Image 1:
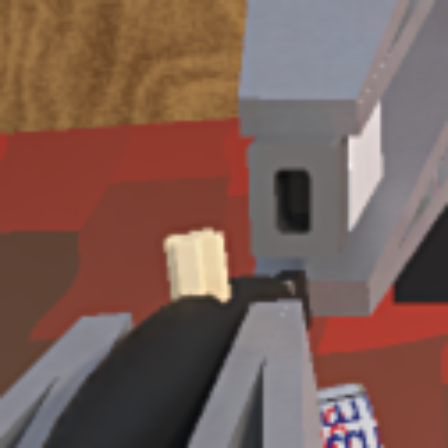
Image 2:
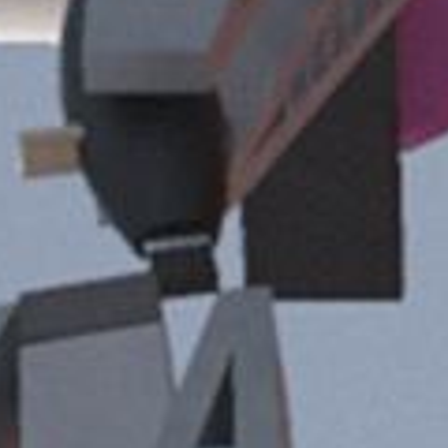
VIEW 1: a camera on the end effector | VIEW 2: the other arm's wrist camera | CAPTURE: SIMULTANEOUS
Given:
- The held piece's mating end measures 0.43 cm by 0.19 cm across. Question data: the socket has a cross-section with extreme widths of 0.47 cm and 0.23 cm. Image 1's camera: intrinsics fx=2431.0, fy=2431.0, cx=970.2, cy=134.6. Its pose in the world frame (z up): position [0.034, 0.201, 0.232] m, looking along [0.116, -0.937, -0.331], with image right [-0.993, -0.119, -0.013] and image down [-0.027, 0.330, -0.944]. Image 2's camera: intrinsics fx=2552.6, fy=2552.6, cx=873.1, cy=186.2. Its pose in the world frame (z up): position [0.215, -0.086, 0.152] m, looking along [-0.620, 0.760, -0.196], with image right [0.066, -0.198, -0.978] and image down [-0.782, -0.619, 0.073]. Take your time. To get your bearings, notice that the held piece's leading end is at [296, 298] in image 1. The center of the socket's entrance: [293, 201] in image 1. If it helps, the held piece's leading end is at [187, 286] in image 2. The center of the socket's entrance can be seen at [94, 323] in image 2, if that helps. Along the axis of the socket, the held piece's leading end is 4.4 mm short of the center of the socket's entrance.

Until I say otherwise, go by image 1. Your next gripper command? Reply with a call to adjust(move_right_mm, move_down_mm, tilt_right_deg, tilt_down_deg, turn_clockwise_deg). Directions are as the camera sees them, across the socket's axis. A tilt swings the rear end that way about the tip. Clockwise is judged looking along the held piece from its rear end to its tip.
adjust(-0.6, -6.0, 7, 3, 5)

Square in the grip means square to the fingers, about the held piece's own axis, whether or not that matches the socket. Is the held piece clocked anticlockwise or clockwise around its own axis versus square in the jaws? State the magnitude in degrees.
0°
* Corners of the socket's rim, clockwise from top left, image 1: [275, 170], [308, 170], [309, 232], [277, 232]
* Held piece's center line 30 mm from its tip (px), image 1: [145, 424]
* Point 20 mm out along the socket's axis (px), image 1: [239, 280]
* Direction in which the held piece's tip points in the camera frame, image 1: [0.03, -0.19, 0.98]
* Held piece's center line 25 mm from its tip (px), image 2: [139, 97]
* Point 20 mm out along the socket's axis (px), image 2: [81, 189]
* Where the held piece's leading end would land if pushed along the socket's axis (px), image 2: [192, 317]
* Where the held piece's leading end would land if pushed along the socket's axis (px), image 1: [306, 280]
